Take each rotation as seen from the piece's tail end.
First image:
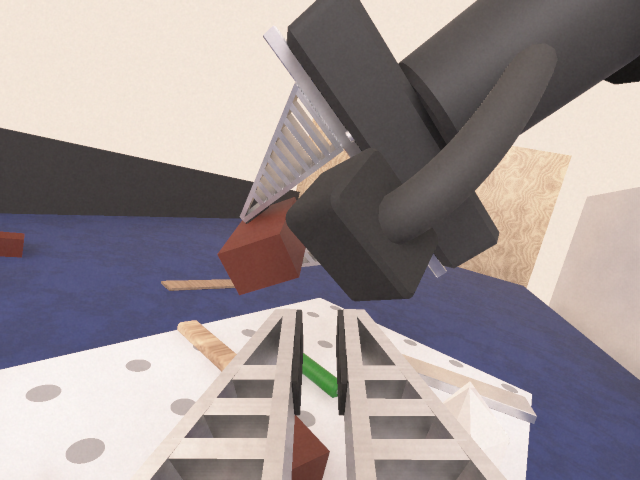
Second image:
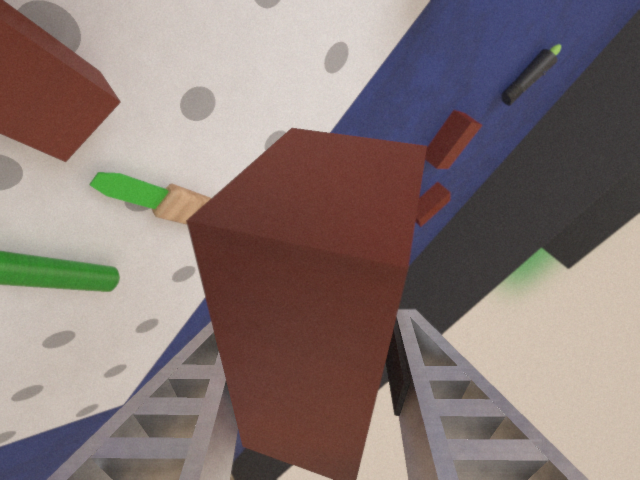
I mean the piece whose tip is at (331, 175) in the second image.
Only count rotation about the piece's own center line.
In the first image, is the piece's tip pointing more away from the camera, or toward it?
Toward
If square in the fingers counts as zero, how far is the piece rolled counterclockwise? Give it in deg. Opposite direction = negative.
17
